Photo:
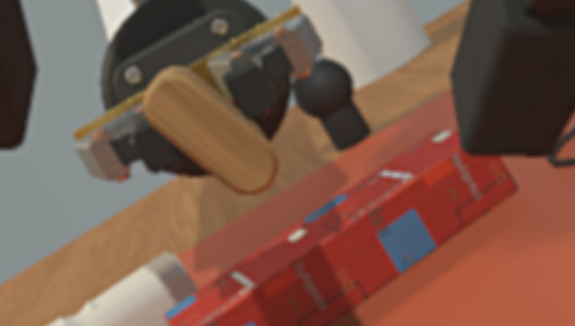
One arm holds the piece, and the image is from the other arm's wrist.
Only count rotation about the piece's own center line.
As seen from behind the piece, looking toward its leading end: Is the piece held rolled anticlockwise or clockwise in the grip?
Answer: clockwise
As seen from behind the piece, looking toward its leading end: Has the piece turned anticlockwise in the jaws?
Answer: no
